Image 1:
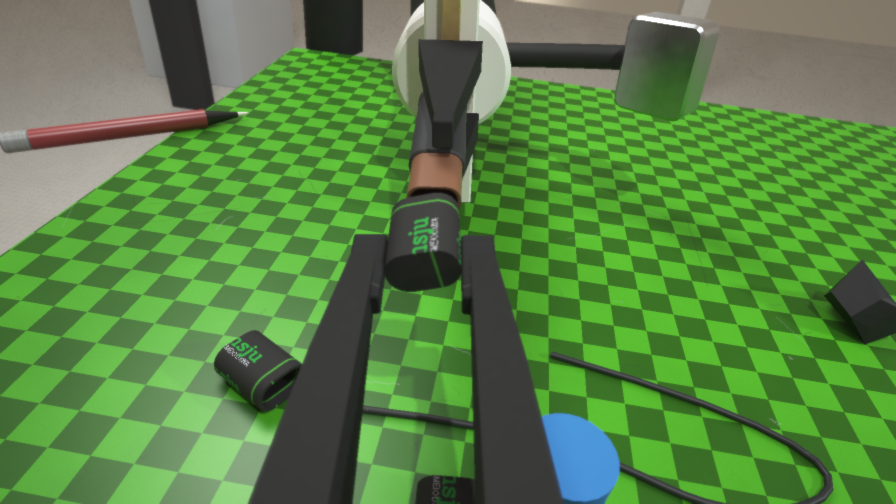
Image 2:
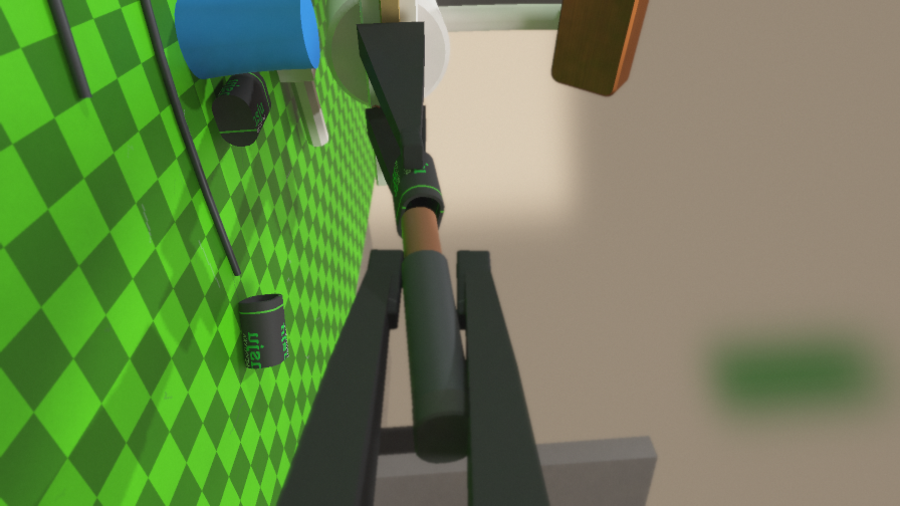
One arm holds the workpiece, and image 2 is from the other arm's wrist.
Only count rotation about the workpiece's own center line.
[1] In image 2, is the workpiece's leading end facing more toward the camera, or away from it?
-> toward
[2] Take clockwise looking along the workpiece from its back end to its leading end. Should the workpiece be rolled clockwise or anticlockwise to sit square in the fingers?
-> clockwise
